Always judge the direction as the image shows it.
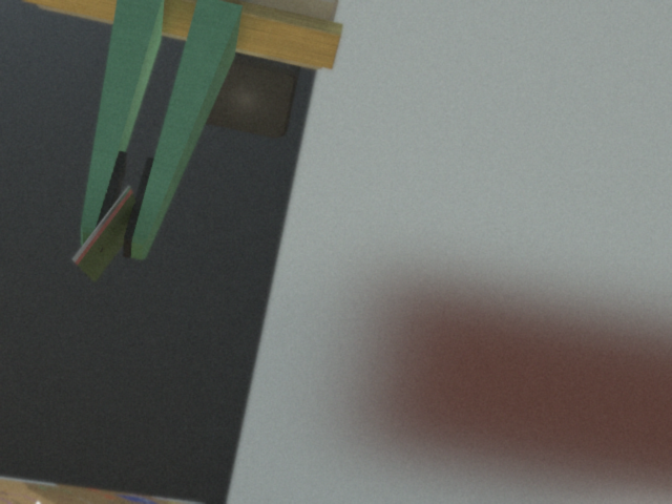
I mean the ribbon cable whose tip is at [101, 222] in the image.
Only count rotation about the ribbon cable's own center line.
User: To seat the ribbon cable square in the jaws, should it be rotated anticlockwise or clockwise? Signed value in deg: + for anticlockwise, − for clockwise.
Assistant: 23.9
